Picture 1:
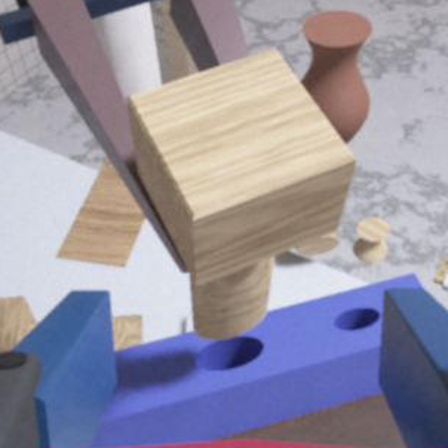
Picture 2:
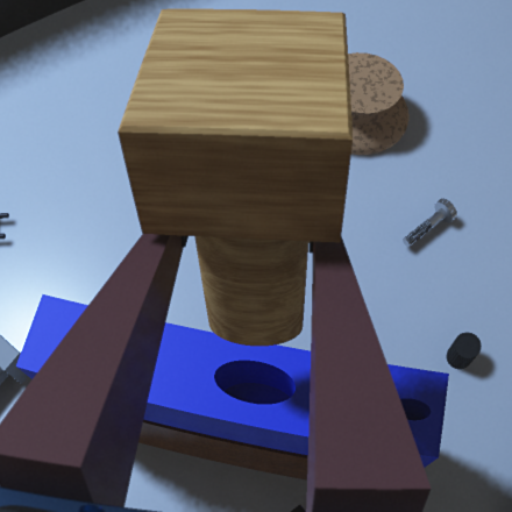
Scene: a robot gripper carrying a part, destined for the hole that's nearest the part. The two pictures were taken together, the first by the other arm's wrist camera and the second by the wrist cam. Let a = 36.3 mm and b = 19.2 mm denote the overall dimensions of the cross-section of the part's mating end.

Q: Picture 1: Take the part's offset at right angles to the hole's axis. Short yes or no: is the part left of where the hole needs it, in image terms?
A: No
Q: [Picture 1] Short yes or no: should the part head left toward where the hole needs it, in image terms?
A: Yes
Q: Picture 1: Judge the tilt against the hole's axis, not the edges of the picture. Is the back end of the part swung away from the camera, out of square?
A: No
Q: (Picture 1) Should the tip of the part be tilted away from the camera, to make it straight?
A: No
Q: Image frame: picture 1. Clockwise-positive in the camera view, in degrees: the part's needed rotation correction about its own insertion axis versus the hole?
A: 9°
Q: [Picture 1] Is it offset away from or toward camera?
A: Toward
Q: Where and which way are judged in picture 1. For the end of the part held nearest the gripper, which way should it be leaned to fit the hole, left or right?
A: left
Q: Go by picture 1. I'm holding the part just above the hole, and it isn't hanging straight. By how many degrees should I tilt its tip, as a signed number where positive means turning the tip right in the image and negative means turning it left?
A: 3°
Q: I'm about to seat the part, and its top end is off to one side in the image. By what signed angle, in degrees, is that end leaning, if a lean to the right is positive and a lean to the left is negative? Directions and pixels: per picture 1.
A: 3°
